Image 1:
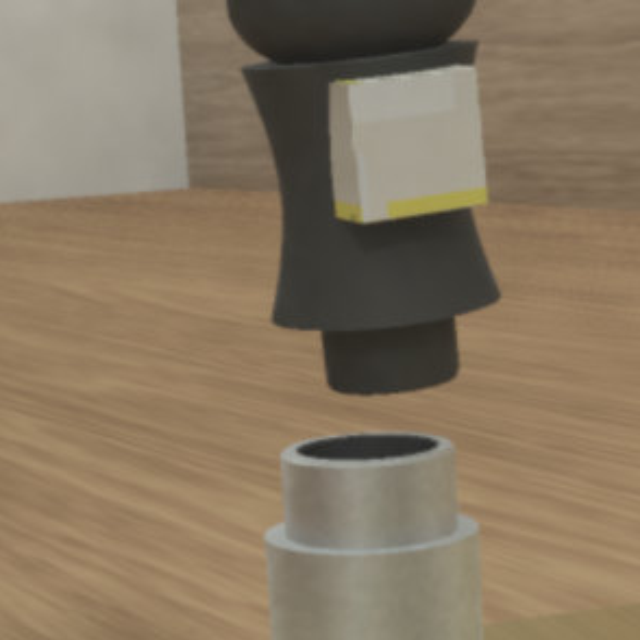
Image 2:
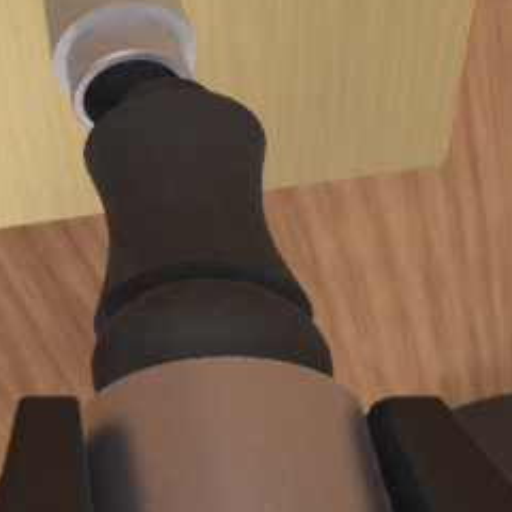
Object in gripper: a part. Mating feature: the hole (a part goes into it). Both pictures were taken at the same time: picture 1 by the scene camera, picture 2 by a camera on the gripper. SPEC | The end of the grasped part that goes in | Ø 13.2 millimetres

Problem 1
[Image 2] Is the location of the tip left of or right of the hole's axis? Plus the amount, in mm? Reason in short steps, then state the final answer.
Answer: Tip at (166, 111), hole at (132, 98)
Gap along the axis ≈ 5.9 mm
Pushed straight in, it lands at (158, 82)
Its miss has a component of 28.9 px right
Scale that way ≈ 7.33 px/mm
Offset = 28.9 / 7.33 = 3.9 mm
=> 3.9 mm right

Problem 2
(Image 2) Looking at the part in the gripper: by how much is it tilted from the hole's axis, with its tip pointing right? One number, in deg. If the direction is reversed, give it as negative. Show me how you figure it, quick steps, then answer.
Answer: Tip at (166, 111)
30 mm back along its center line: (199, 312)
If it were straight, that would be at (220, 304)
The difference has a component of 22.5 px left
At about 9.61 px/mm, that's 22.5 / 9.61 = 2.3 mm
Its back end leans asin(2.3 / 30) = 4° that way, so its tip points right
=> +4

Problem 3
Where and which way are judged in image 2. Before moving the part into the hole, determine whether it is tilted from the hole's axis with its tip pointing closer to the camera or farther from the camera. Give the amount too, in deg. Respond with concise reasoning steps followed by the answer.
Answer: Tip at (166, 111)
30 mm back along its center line: (199, 312)
If it were straight, that would be at (220, 304)
The difference has a component of 4.8 px farther from the camera
At about 5.51 px/mm, that's 4.8 / 5.51 = 0.9 mm
Its back end leans asin(0.9 / 30) = 2° that way, so its tip points closer to the camera
=> 2° closer

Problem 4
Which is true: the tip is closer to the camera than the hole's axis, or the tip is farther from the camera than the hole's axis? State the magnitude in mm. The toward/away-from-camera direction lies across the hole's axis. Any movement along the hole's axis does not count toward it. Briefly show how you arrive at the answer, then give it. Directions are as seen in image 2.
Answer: Image 2: tip at (166, 111), hole at (132, 98)
Image 1: tip at (393, 380), hole at (367, 446)
Let g be the gap along the axis, d the offset away from image 2's camera, and s the offset to the right in image 2
s ≈ 3.9 mm
In image 2 it looks 2.6 mm out along the axis: 0.68 g + 0.73 d - 0.02 s = 2.6
In image 1 it looks 6.4 mm out along the axis: 0.98 g - 0.16 d + 0.07 s = 6.4
Solving: g = 5.9 mm, d = -1.9 mm
=> 1.9 mm closer
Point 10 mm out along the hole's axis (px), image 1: (362, 344)
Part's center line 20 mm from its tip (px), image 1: (371, 175)
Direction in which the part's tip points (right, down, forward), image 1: [0.11, 0.95, 0.29]
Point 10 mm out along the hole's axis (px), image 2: (145, 149)
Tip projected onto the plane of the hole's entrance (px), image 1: (396, 439)
